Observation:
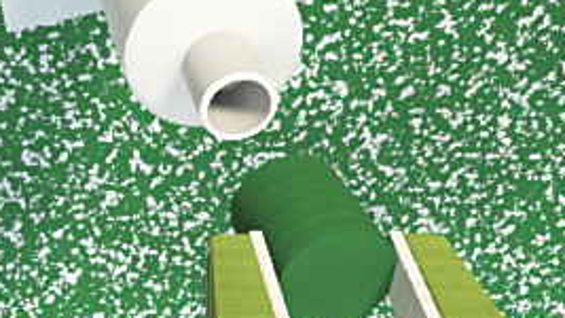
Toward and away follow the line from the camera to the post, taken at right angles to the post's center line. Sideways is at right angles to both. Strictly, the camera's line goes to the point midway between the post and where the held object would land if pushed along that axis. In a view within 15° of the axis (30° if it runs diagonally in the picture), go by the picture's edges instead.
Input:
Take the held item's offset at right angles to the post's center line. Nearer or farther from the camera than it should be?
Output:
farther

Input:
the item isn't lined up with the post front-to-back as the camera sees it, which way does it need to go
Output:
forward, toward the camera

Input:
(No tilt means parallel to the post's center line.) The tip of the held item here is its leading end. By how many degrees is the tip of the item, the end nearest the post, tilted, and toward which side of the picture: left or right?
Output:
6° to the left

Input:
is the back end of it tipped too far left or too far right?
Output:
right
